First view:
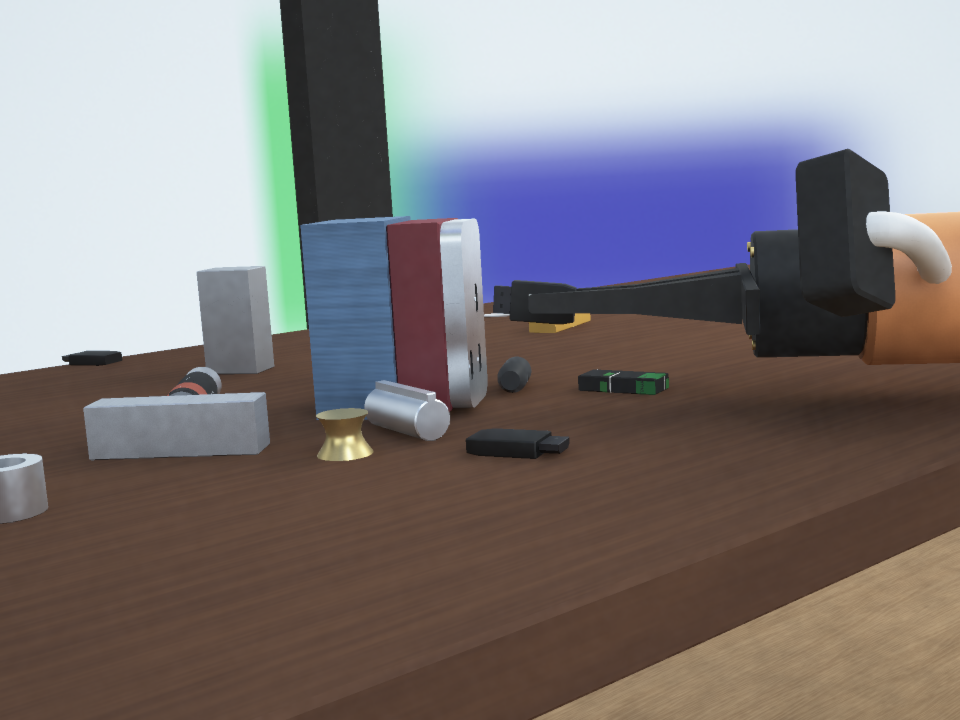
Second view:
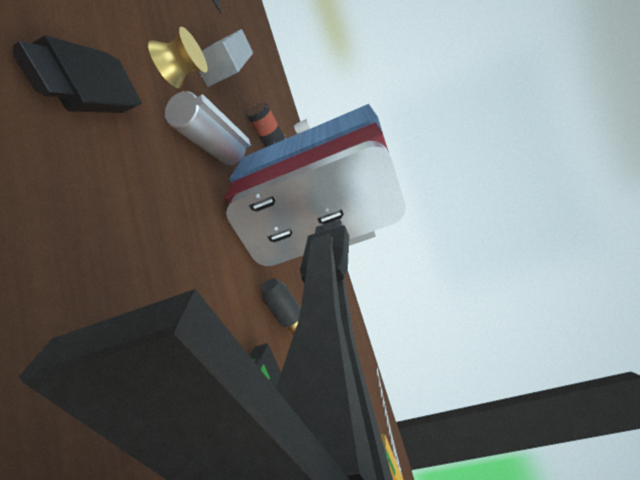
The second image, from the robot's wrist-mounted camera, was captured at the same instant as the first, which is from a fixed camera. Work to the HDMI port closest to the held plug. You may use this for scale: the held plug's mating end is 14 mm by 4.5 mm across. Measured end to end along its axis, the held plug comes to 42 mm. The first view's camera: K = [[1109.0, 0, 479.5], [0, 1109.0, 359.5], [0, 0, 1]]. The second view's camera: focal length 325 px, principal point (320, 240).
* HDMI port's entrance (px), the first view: (476, 297)
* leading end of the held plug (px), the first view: (494, 298)
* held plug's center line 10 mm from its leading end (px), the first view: (513, 300)
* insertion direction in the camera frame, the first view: [-0.98, 0.02, 0.20]
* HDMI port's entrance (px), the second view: (331, 217)
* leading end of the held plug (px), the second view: (329, 226)
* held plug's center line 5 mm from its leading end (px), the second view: (329, 231)
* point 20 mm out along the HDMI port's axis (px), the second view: (332, 236)
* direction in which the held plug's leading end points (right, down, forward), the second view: [0.10, -0.57, 0.82]
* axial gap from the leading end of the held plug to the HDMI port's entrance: 9.3 mm
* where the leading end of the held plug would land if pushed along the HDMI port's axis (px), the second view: (329, 217)
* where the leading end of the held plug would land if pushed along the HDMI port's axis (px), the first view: (476, 299)

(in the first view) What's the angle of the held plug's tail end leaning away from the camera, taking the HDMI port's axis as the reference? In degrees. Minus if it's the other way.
1

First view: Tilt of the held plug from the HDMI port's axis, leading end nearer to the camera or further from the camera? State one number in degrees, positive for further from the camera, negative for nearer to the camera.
-1

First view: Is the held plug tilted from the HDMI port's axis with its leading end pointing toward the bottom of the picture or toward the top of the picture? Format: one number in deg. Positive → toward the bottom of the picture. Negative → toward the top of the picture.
-6

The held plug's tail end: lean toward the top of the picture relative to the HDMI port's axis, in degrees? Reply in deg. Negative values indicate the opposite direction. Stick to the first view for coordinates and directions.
-6

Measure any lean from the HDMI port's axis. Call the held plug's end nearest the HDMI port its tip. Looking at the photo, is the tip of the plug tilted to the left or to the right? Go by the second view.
To the right.

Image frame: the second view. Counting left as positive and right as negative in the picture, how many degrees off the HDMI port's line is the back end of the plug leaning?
6°
